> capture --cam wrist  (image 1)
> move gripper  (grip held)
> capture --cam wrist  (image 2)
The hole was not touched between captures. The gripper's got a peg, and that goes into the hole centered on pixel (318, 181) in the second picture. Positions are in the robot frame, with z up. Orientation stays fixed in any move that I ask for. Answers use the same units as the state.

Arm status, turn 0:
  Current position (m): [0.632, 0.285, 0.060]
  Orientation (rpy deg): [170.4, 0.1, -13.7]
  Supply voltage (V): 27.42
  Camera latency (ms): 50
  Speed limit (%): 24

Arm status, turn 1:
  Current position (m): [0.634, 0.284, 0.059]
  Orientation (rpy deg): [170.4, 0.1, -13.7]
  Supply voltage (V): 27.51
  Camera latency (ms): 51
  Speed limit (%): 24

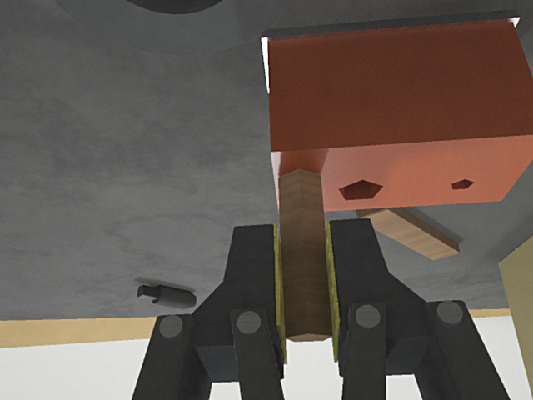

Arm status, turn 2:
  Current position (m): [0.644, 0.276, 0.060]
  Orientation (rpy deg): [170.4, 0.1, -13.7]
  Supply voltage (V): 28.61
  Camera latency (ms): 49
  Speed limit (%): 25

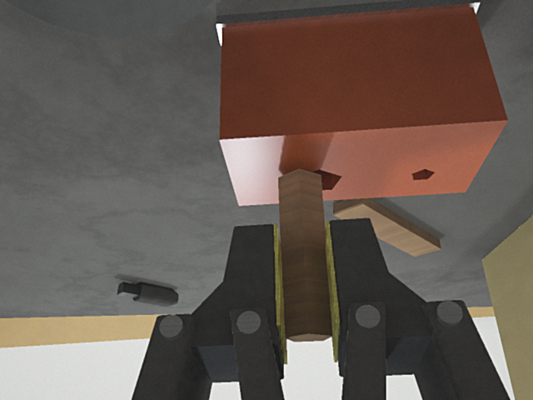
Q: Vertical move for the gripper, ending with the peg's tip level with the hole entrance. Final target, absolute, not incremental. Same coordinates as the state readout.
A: [0.644, 0.276, 0.059]

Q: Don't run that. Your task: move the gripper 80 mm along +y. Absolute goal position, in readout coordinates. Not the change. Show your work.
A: Now at [0.644, 0.276, 0.060]
Move by [0.000, 0.080, 0.000]
x: 0.644 + 0.000 = 0.644
y: 0.276 + 0.080 = 0.356
z: 0.060 + 0.000 = 0.060
Answer: [0.644, 0.356, 0.060]
